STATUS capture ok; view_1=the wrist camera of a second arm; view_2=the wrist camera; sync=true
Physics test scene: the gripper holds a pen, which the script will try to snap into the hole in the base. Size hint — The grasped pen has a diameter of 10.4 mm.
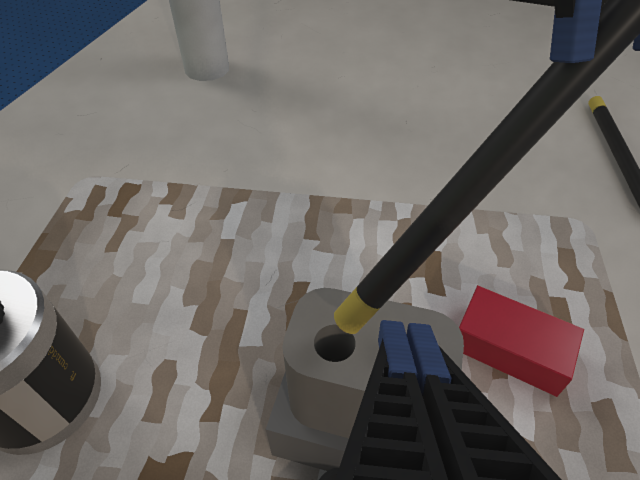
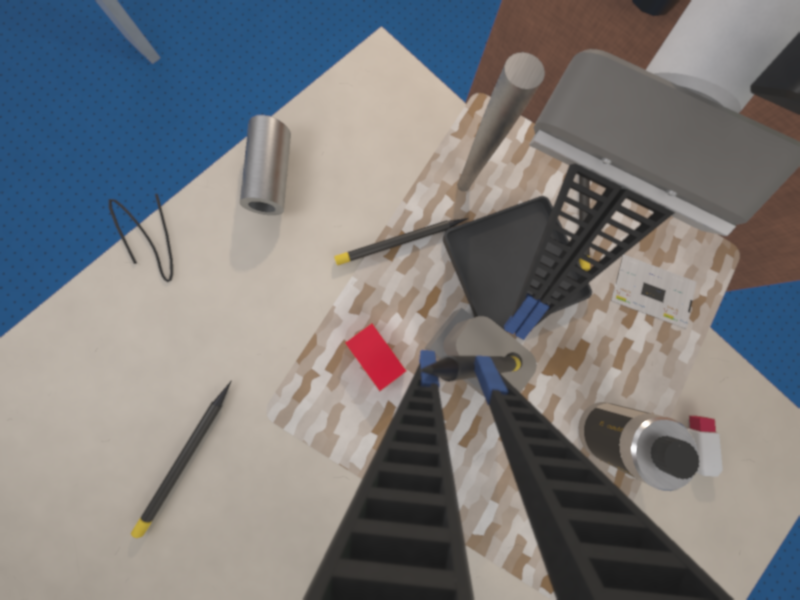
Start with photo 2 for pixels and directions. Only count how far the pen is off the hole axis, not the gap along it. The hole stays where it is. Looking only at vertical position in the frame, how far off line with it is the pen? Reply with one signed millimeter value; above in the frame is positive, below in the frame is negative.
-1.3 mm
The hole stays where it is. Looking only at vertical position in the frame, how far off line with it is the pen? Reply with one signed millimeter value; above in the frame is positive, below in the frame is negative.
-1.3 mm
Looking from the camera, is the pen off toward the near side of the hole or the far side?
Near side
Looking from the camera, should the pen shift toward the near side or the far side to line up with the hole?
Far side
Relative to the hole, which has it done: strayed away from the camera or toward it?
toward
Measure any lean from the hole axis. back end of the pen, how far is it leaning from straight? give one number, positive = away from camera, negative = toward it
-35°
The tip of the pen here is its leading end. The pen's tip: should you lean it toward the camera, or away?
toward
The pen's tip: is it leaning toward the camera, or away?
away
